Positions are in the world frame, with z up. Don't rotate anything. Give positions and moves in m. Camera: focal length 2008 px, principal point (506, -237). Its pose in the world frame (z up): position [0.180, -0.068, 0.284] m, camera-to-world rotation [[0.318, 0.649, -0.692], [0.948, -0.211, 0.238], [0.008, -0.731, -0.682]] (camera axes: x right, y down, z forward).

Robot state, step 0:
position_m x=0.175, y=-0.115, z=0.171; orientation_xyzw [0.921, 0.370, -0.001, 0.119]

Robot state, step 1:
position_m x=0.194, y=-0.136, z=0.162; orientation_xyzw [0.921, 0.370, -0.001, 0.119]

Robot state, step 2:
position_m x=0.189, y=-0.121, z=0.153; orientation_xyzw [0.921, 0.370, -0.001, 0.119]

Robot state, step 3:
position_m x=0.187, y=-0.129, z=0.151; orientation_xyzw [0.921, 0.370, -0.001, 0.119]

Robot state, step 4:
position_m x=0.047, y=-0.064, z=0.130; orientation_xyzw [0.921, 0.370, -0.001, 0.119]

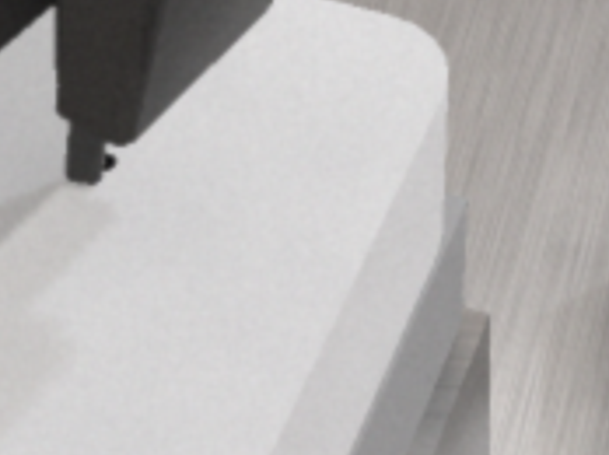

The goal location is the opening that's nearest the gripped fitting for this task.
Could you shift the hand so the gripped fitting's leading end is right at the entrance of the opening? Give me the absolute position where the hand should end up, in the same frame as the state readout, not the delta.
x=0.044, y=-0.062, z=0.128
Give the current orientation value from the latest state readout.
[0.921, 0.370, -0.001, 0.119]
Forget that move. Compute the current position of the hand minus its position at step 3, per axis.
x=-0.140, y=0.065, z=-0.021
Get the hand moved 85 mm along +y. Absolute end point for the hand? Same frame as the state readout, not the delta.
x=0.047, y=0.021, z=0.130
